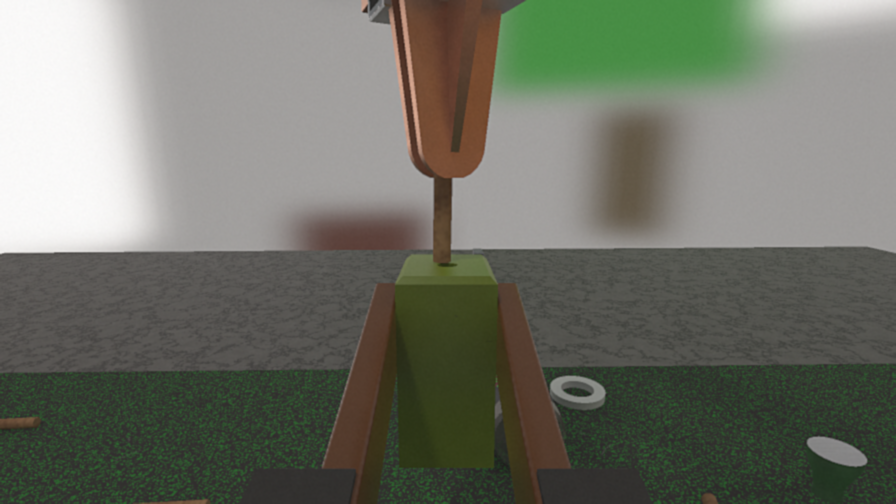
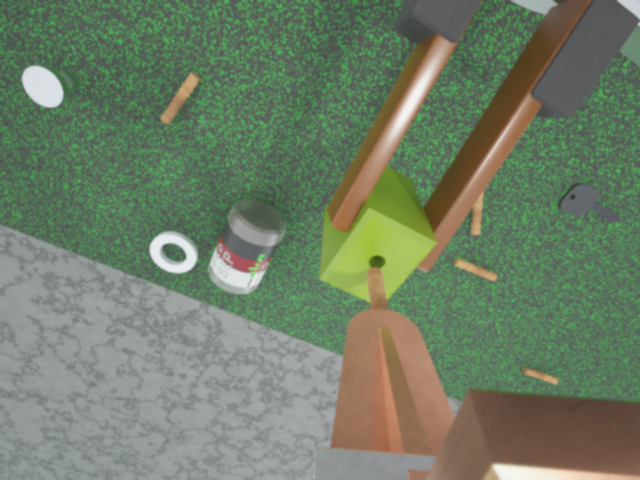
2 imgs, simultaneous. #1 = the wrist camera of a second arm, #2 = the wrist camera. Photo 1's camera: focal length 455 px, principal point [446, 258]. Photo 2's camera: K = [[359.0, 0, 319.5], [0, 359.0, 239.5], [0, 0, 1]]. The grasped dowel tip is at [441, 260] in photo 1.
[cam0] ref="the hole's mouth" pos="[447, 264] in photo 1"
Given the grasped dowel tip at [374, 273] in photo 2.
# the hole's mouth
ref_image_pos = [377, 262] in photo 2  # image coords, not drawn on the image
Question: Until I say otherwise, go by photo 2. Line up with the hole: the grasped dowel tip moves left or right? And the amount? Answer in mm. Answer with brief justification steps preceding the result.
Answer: Leading end at [374, 273], hole at [377, 262]
Gap along the axis ≈ 0.3 mm
Pushed straight in, it lands at [374, 273]
Its miss has a component of 4.3 px left
Scale that way ≈ 2.56 px/mm
Offset = 4.3 / 2.56 = 1.7 mm
Final answer: Right, 1.7 mm

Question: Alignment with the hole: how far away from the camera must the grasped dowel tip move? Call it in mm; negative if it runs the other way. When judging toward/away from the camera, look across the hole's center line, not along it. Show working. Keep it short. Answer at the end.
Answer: Photo 2: leading end at [374, 273], hole at [377, 262]
Photo 1: leading end at [441, 260], hole at [447, 264]
Let g be the gap along the axis, d the offset away from photo 2's camera, and s the offset to the right in photo 2
s ≈ -1.7 mm
In photo 2 it looks 4.3 mm out along the axis: 0.6 g + 0.8 d + 0.01 s = 4.3
In photo 1 it looks 1.3 mm out along the axis: 0.98 g + 0.16 d - 0.13 s = 1.3
Solving: g = 0.3 mm, d = 5.2 mm
Final answer: -5.2

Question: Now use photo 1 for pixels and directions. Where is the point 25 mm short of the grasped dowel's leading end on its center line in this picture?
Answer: [443, 187]

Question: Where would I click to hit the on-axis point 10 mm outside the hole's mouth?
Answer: [447, 235]

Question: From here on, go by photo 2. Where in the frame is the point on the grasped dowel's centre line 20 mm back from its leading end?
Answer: [379, 307]

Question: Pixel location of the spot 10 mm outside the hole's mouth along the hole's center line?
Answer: [379, 278]

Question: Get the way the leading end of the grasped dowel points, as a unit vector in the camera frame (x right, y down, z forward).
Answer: [0.05, -0.50, 0.86]

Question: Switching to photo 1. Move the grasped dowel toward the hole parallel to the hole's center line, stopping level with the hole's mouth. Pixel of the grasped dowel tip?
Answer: [441, 261]

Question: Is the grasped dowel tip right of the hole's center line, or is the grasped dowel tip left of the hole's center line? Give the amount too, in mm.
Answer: Left, 1.9 mm

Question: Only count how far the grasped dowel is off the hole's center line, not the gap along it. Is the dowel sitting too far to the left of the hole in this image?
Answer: Yes
